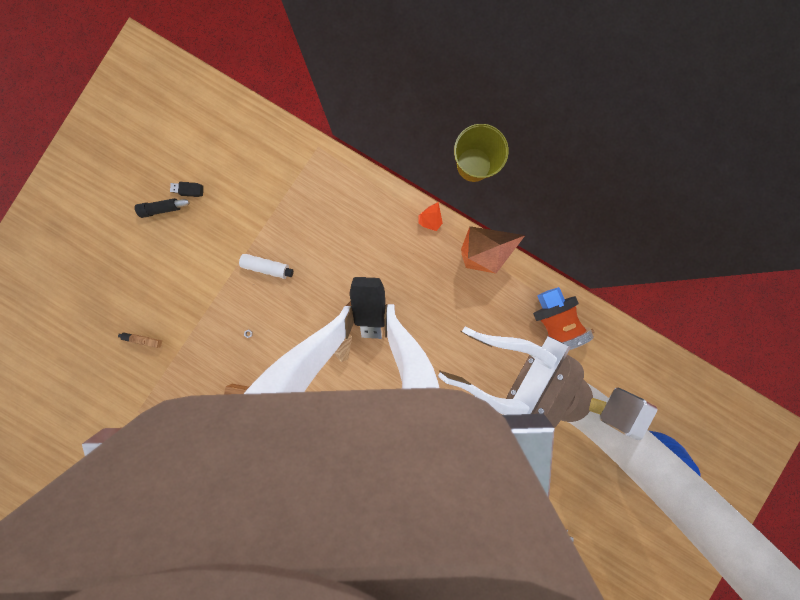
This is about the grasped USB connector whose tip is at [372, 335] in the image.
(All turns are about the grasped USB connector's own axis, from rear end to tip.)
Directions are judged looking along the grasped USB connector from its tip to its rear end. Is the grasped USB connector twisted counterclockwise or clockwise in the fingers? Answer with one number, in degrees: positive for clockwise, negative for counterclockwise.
-8

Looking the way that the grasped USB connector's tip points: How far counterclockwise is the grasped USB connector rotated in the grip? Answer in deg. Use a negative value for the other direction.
-8

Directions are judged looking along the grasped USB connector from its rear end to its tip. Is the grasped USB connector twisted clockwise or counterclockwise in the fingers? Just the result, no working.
Clockwise
